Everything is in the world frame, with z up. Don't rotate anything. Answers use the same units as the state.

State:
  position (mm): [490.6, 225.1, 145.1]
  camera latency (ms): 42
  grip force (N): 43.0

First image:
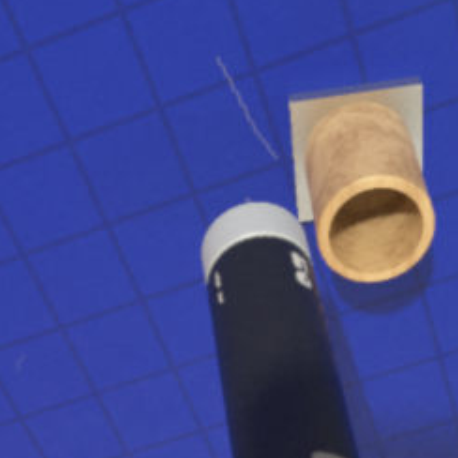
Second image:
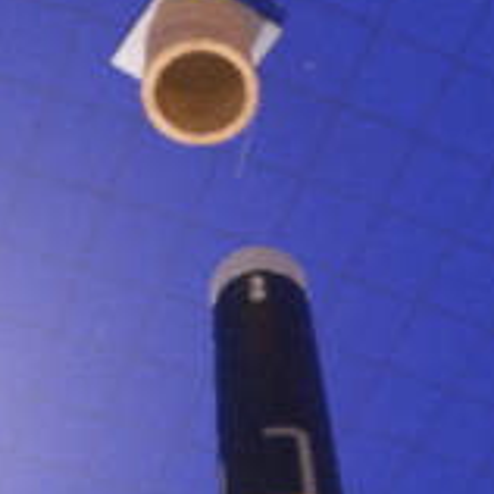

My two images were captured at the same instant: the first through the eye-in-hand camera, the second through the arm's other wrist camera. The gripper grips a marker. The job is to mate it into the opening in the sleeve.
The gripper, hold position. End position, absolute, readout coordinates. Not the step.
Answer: [490.6, 225.1, 145.1]
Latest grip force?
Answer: 43.0 N
